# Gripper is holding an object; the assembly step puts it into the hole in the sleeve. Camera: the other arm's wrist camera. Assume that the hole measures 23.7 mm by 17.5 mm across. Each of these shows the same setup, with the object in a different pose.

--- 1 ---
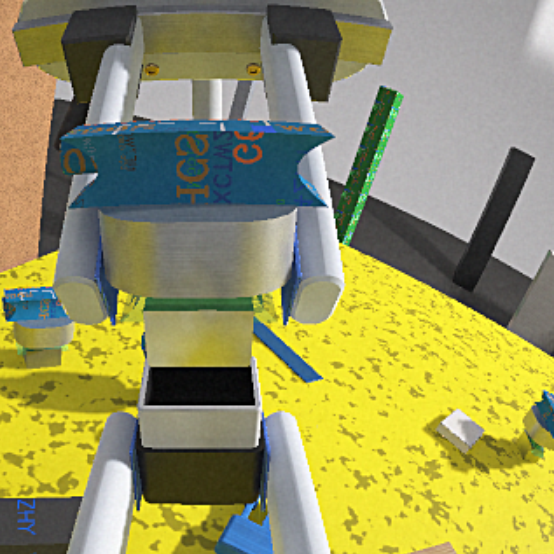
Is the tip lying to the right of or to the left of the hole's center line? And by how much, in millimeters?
0.0 mm

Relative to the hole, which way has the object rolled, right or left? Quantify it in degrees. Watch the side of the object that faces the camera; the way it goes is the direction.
0 deg
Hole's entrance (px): (199, 380)

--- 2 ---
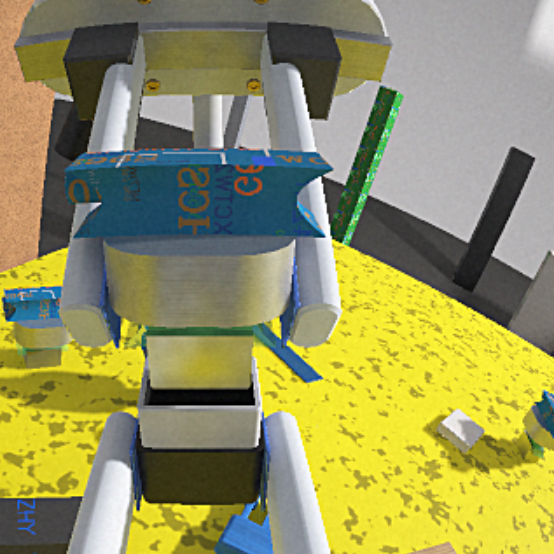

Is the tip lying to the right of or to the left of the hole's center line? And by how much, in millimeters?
Right, 0.2 mm

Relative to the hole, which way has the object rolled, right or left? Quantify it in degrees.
0 deg
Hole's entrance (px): (199, 380)

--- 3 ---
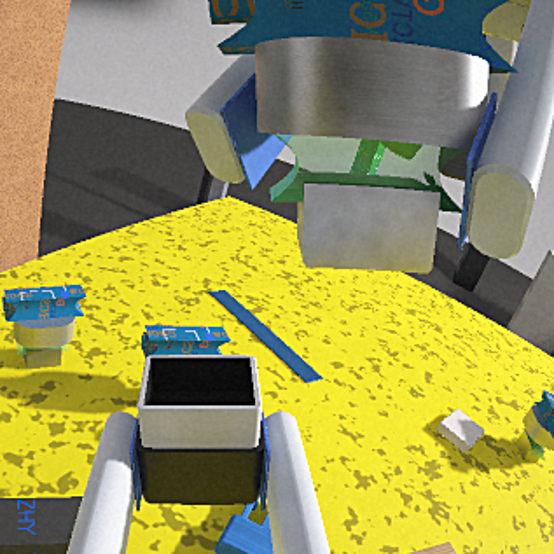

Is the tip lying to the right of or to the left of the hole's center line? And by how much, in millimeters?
Right, 29.0 mm

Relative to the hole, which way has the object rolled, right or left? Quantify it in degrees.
Left, 6 deg
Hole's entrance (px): (199, 380)

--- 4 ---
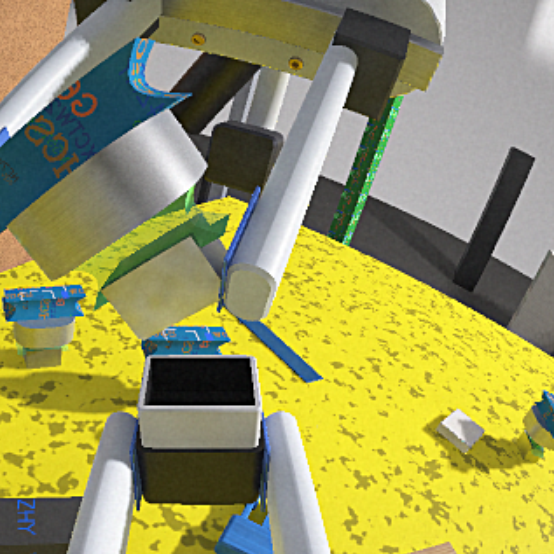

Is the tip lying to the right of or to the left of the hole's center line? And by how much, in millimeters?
Left, 1.8 mm

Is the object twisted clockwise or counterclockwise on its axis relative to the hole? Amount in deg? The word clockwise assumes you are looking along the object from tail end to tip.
Clockwise, 6 deg
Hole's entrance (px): (199, 380)

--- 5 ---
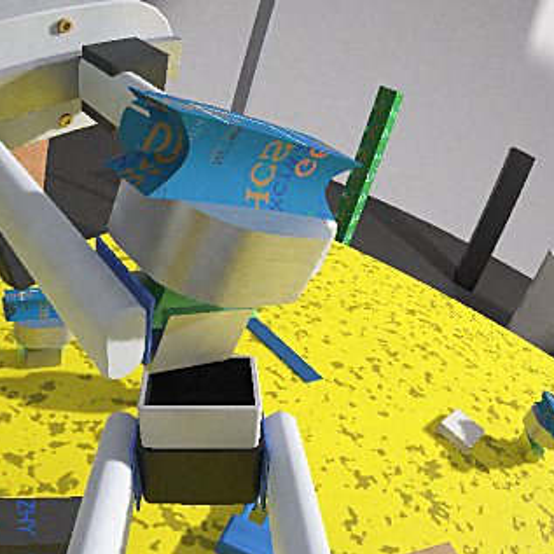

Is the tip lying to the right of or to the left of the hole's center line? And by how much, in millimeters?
Left, 5.9 mm

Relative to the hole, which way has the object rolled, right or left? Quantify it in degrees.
Right, 38 deg
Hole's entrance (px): (199, 380)

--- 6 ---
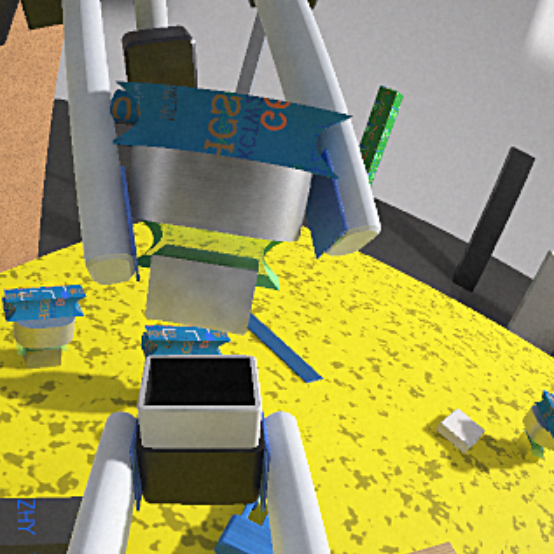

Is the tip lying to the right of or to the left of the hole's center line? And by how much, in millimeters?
0.0 mm

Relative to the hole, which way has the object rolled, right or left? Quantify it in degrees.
Left, 8 deg
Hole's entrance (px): (199, 380)

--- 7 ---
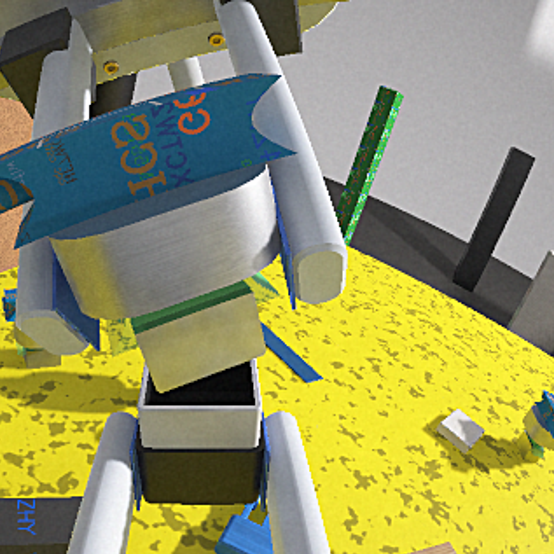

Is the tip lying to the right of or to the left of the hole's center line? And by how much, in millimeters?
Right, 0.7 mm

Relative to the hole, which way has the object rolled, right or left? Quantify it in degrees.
Right, 15 deg
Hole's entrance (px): (199, 380)

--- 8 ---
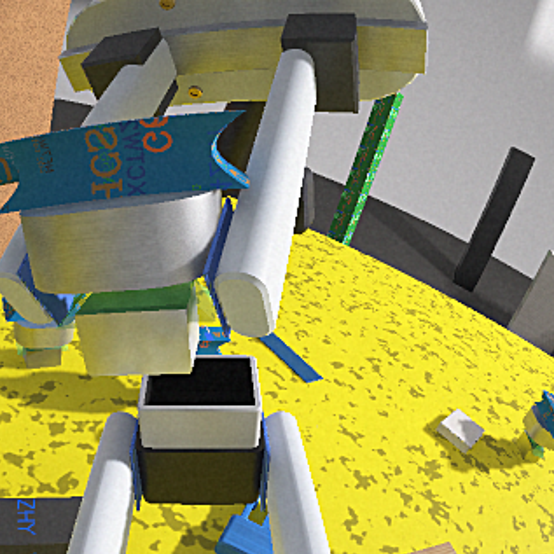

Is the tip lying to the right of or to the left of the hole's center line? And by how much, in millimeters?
Left, 11.3 mm

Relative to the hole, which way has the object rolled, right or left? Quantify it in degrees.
Left, 5 deg
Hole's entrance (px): (199, 380)
